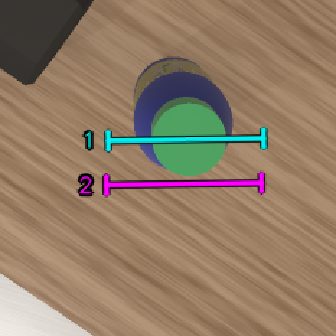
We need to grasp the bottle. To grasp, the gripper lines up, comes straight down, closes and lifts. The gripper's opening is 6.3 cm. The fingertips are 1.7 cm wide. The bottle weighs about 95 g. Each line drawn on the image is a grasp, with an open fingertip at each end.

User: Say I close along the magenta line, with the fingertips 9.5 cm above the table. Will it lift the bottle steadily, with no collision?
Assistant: No
